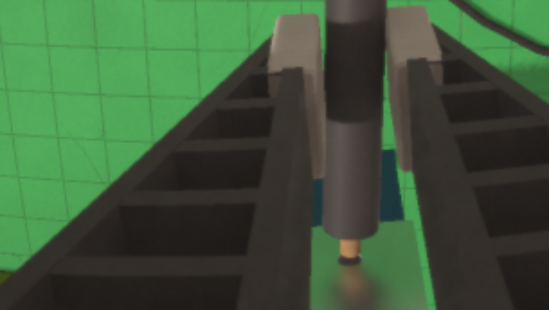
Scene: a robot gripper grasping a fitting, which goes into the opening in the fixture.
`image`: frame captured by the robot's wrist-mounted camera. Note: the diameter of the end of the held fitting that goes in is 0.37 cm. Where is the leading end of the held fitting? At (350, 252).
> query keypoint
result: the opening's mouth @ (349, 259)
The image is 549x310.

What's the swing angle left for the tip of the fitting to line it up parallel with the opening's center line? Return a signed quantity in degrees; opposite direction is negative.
-5.0
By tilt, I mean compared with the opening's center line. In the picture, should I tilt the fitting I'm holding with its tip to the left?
No
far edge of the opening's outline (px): (349, 252)
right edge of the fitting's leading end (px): (360, 252)
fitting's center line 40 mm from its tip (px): (355, 44)
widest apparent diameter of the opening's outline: 24 px
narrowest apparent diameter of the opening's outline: 13 px
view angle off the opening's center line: 56.4°
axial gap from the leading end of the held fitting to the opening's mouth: 1.5 mm
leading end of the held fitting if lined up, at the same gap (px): (349, 252)
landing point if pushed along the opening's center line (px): (350, 258)
